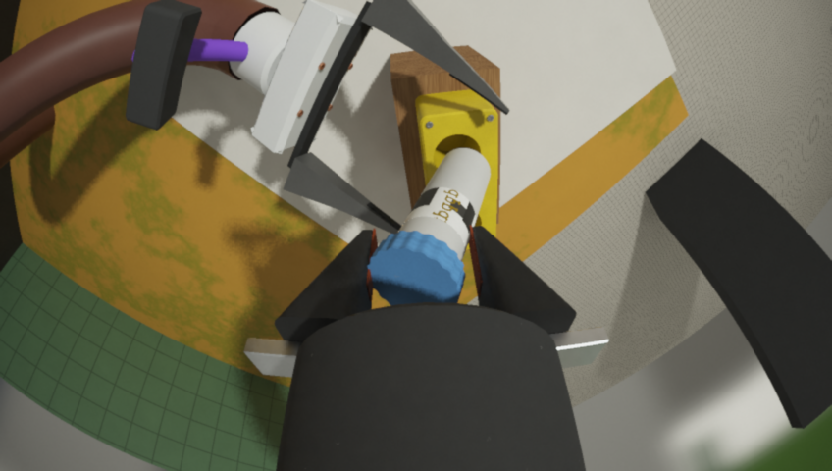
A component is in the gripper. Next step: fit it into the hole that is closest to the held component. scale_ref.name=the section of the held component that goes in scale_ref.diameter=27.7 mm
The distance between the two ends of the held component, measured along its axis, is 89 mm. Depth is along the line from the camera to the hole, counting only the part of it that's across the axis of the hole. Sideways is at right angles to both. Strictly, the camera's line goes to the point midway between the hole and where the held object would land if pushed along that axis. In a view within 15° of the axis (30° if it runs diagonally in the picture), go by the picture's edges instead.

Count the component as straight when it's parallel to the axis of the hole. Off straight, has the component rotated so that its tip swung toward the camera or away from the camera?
Away from the camera
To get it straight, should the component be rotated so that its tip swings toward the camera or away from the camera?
Toward the camera
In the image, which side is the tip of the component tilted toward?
Right
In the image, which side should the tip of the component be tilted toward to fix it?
Left
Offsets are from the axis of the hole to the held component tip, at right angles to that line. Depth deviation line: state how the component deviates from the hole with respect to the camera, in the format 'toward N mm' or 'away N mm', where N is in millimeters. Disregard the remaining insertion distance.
toward 7 mm
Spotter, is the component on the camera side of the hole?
Yes
